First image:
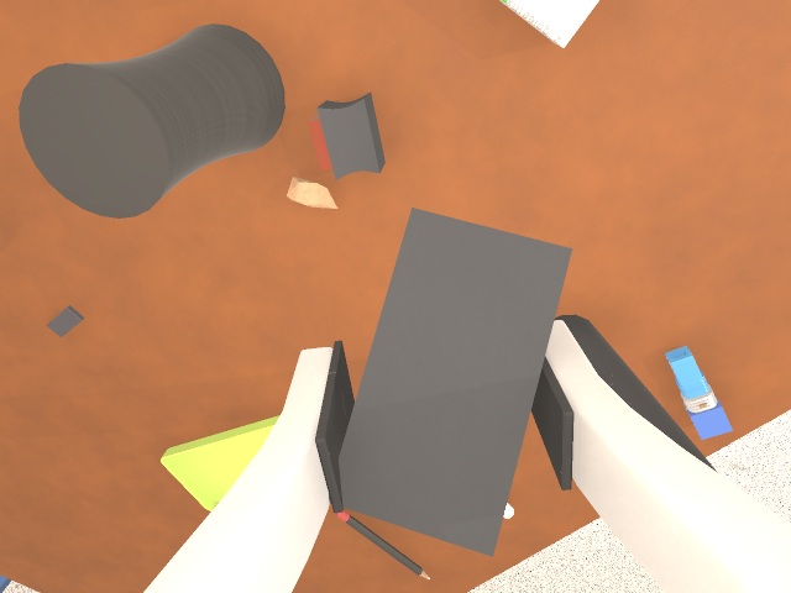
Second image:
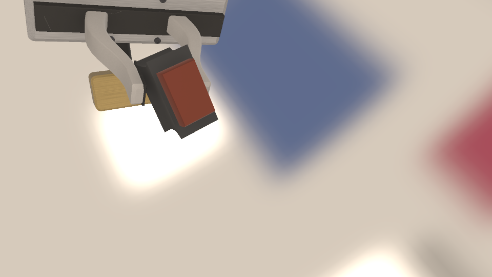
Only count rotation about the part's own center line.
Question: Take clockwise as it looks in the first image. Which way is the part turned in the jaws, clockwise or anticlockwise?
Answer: Clockwise
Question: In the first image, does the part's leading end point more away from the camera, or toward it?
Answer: Away
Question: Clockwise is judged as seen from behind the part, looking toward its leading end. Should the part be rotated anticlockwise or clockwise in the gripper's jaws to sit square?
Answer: Anticlockwise
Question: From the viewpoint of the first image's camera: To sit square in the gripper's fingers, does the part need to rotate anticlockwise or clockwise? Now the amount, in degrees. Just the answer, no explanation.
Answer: Anticlockwise, 22.6 degrees
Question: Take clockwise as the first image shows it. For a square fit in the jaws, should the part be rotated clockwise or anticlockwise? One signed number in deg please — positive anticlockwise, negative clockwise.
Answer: 22.6
